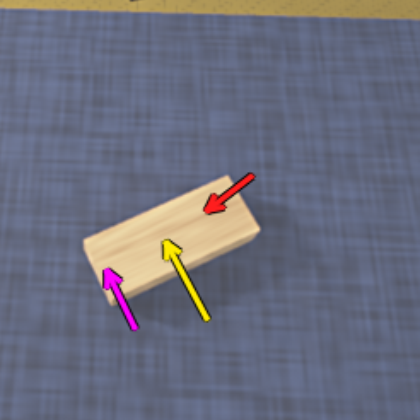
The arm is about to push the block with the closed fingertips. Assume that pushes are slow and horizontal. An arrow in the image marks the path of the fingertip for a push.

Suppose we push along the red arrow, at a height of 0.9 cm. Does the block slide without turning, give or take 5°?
Yes
